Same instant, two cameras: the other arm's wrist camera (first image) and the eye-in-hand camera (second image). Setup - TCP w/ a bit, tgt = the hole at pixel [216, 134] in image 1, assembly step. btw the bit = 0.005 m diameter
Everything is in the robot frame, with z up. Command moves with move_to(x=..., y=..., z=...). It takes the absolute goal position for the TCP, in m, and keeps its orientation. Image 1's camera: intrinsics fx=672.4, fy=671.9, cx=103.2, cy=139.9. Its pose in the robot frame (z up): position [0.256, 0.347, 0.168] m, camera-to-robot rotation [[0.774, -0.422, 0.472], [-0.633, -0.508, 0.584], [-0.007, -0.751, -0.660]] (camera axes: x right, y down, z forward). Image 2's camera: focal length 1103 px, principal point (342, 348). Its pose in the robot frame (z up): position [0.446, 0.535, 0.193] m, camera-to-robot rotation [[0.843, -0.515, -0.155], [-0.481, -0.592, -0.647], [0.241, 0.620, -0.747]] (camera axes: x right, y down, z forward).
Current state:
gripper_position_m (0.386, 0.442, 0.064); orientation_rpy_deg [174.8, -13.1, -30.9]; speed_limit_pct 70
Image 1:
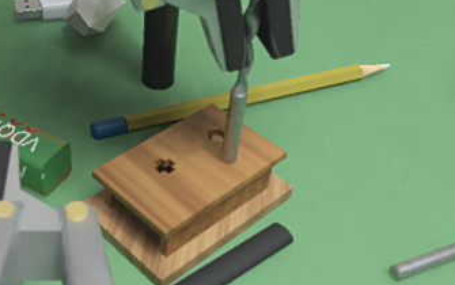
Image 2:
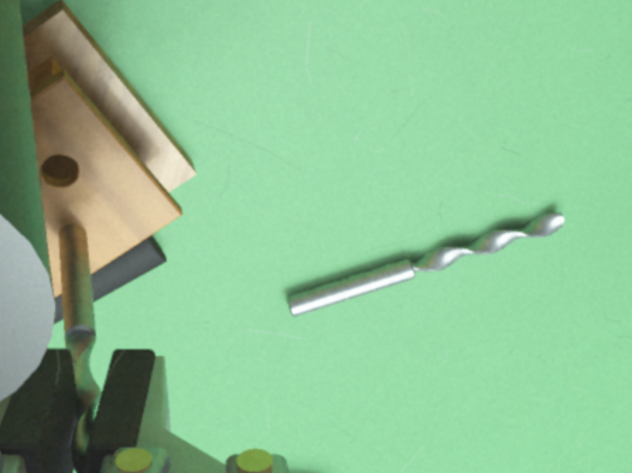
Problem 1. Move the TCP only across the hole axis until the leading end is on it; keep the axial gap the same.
move_to(x=0.392, y=0.453, z=0.064)
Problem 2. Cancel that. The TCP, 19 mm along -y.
move_to(x=0.386, y=0.423, z=0.064)
